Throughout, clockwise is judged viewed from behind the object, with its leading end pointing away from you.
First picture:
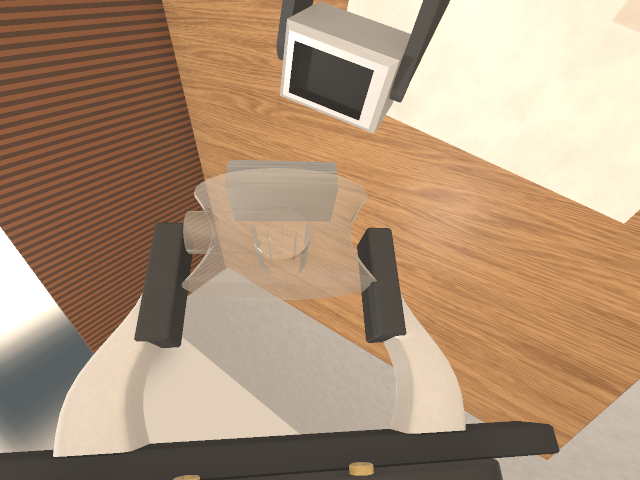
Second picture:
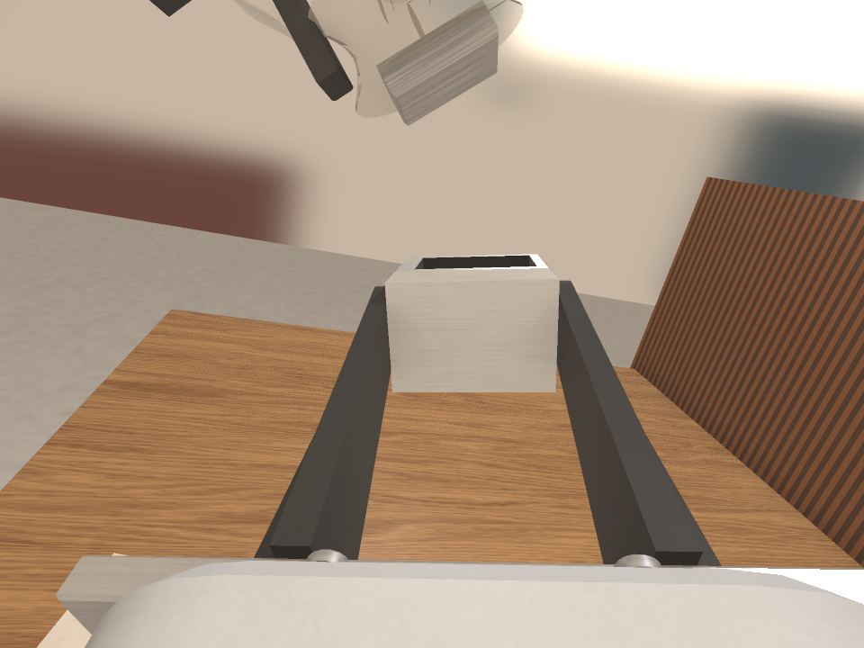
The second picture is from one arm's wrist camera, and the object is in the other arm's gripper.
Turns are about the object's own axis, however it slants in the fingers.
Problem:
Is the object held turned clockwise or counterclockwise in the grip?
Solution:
Counterclockwise
